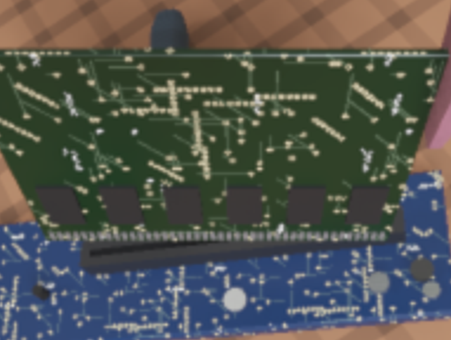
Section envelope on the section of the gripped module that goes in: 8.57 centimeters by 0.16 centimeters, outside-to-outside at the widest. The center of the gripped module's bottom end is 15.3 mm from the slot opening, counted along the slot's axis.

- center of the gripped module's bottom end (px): (217, 238)
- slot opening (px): (234, 237)
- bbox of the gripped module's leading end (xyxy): [54, 235, 378, 240]
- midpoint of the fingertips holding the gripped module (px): (206, 134)
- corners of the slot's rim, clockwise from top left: (94, 249), (387, 216), (387, 223), (93, 256)
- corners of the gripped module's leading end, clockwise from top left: (55, 235), (378, 235), (378, 240), (54, 240)
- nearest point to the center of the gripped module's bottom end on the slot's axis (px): (218, 213)
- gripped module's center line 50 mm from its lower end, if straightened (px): (141, 131)
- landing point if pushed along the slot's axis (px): (233, 260)

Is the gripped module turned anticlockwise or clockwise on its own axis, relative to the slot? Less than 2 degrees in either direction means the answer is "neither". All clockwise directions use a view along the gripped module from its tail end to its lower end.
neither

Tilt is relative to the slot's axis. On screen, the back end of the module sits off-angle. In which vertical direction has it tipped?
Up

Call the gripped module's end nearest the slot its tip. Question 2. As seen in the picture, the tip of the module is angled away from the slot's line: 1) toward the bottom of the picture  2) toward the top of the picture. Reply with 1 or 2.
1

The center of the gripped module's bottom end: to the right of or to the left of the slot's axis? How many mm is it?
left, 0.2 mm

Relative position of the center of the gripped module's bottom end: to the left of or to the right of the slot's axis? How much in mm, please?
left, 0.2 mm

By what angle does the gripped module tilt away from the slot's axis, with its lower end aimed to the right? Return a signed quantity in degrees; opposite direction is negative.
-13.6

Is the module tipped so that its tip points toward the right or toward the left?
Its tip points toward the left.

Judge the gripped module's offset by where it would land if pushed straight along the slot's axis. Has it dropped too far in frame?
Yes

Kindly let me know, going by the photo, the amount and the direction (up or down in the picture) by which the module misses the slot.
Down, 7.0 mm
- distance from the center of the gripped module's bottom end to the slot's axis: 7.0 mm
